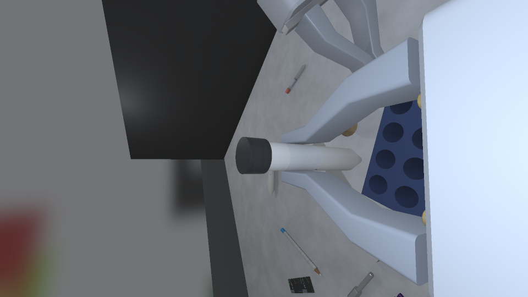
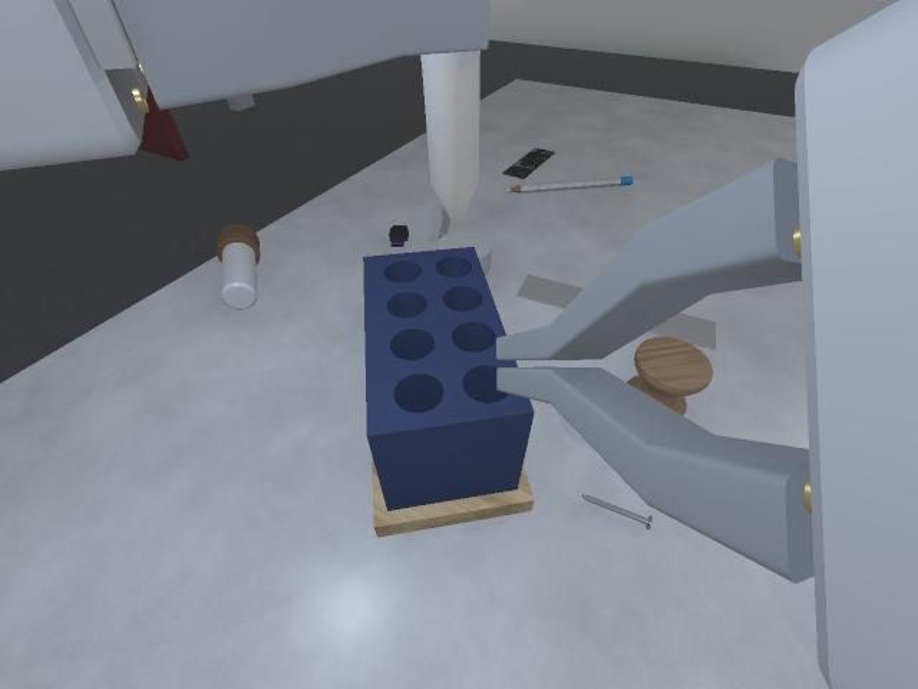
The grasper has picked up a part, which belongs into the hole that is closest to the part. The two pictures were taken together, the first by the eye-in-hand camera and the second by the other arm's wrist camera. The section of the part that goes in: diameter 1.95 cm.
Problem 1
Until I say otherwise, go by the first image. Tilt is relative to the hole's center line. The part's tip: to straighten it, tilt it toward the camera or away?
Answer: Toward, by 3°.
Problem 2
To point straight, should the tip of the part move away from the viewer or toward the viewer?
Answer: toward
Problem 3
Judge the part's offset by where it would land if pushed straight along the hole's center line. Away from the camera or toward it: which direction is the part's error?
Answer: Toward the camera.
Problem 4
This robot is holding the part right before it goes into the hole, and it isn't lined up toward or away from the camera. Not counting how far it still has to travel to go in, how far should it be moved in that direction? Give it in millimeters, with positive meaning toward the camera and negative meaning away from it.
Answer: -3.4 mm
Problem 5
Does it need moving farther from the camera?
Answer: Yes.
